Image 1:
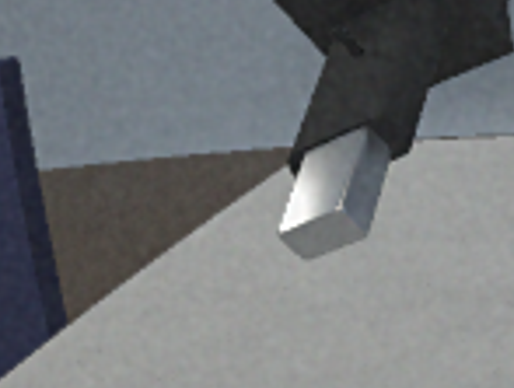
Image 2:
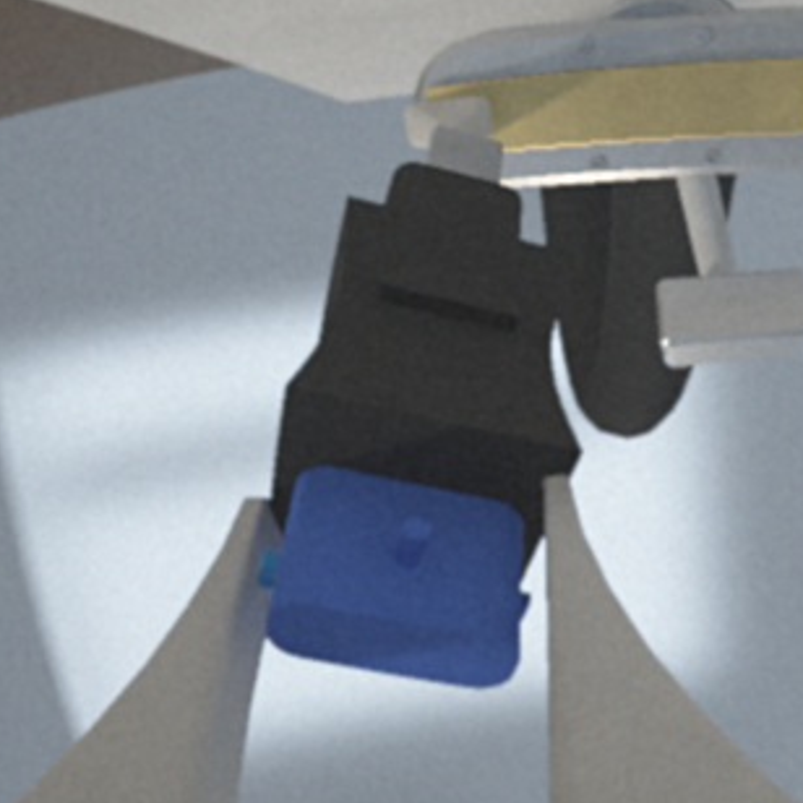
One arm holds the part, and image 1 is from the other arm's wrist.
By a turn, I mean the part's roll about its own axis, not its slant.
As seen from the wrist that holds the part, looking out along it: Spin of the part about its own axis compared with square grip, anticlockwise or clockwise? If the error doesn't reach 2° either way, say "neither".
clockwise
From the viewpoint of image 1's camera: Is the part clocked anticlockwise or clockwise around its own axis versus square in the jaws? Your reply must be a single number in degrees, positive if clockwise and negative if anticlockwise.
-23
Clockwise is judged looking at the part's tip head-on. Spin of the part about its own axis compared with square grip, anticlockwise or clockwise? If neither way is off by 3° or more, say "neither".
anticlockwise
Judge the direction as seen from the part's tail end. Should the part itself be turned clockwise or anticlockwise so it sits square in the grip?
anticlockwise
